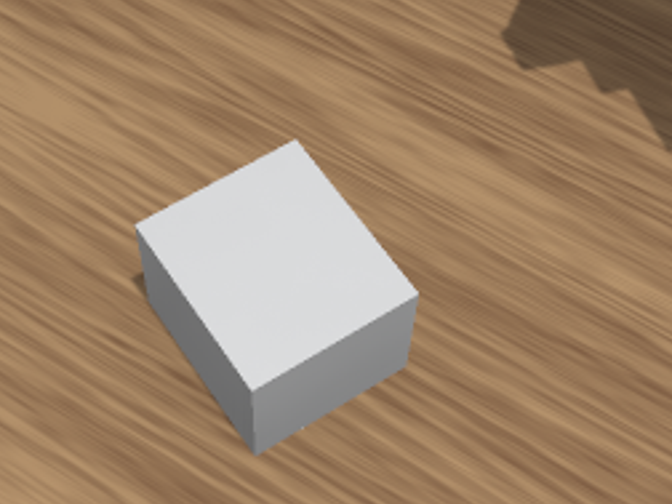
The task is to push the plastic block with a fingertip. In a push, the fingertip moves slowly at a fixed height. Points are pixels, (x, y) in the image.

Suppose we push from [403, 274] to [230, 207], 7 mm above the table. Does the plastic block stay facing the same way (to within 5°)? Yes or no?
No
